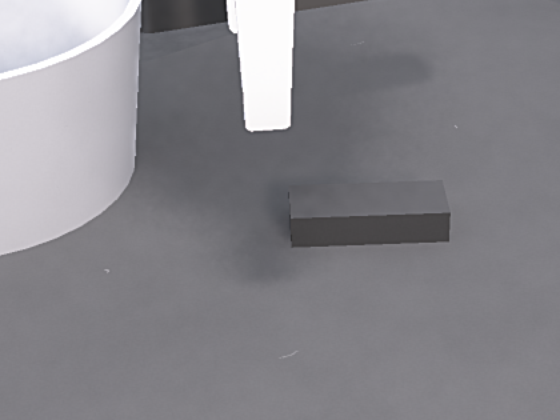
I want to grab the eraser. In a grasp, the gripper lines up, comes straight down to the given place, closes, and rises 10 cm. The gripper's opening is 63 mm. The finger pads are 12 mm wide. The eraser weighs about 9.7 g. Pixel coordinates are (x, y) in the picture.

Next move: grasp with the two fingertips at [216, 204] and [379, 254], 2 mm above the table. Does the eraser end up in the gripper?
No.
